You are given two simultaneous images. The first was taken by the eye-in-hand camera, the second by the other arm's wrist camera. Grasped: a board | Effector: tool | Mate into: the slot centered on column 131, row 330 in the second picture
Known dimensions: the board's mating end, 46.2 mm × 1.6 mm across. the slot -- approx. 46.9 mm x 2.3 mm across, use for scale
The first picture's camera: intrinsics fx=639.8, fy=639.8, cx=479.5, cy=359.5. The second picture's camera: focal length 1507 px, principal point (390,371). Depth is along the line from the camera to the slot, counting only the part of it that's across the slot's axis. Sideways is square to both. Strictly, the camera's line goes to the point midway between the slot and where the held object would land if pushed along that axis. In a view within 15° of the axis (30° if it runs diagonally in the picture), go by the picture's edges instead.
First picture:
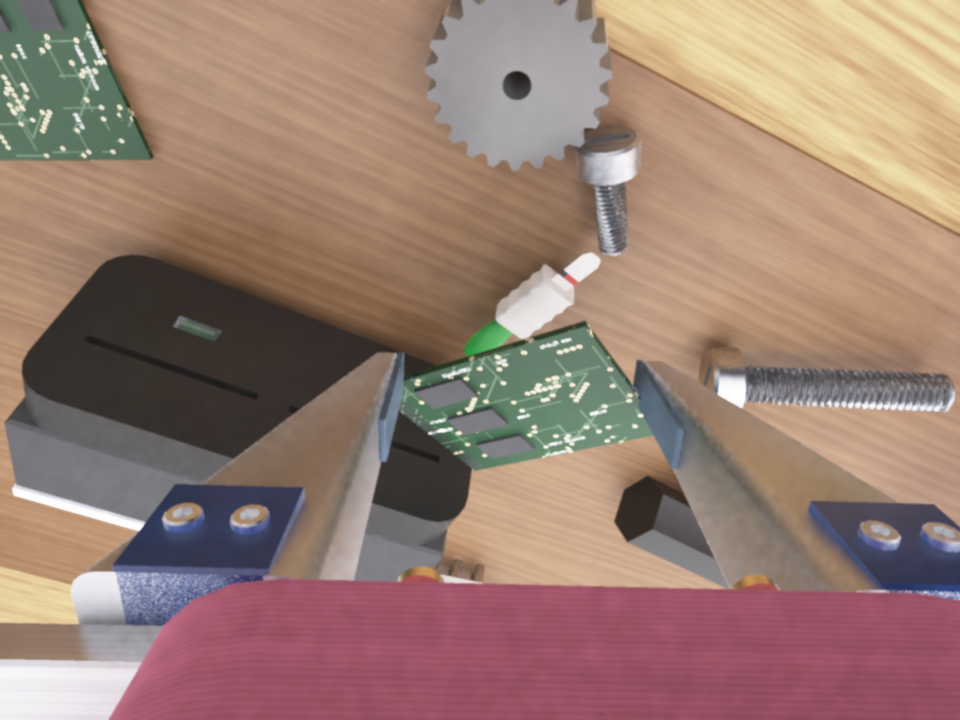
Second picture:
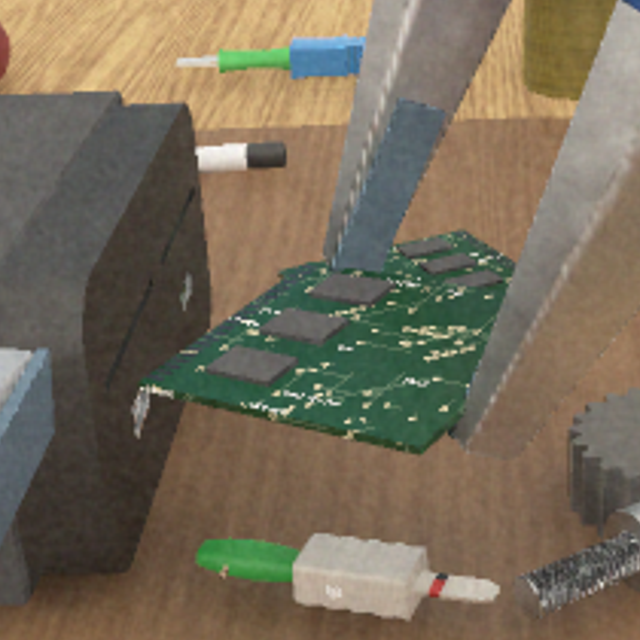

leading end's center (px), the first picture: (428,431)
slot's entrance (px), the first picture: (366,434)
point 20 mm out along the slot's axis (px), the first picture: (387,396)
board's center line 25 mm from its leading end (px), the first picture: (507,412)
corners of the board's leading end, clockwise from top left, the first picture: (375,385), (474,465), (473,470), (374,390)
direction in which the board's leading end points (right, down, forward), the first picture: [-0.84, 0.25, 0.49]
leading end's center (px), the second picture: (228,322)
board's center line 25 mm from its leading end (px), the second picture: (339,343)
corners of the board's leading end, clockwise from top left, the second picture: (138,380), (305,262), (307,270), (141,389)
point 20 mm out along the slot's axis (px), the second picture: (237,327)
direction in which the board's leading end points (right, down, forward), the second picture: [-0.80, -0.16, 0.57]
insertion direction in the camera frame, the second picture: [-1.00, 0.03, 0.05]
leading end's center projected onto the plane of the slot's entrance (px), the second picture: (112,325)
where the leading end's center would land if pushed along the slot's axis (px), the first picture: (404,468)

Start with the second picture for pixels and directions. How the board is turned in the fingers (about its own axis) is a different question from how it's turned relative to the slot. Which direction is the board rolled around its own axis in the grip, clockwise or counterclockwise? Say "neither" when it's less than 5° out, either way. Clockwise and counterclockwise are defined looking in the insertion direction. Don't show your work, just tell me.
clockwise

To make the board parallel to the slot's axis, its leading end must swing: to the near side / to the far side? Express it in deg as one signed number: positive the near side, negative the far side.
33

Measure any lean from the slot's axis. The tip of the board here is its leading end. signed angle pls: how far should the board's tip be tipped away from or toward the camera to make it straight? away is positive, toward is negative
-33°

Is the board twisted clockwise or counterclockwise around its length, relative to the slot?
counterclockwise

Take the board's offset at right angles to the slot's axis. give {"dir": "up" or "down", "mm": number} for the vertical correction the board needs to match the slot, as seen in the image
{"dir": "down", "mm": 1.0}

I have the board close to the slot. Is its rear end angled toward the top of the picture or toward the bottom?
Bottom

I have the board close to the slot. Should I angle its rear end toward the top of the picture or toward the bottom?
Top

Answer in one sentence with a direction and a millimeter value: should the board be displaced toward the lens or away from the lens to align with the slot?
It should be displaced 15.0 mm away from the lens.
